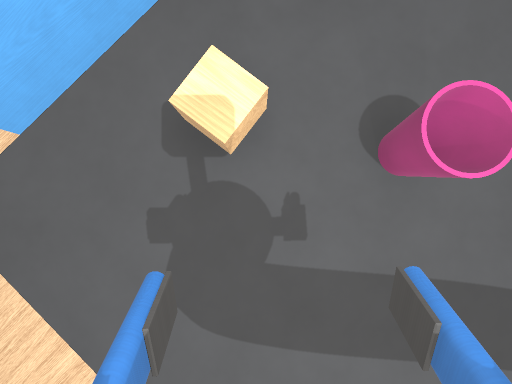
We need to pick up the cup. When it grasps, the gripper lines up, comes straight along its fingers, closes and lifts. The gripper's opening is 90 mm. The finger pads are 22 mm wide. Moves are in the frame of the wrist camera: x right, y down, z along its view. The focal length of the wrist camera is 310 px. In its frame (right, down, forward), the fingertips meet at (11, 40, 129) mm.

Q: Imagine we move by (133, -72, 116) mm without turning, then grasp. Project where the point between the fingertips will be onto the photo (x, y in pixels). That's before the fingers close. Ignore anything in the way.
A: (439, 151)

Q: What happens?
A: It's held firmly, and lifts cleanly.
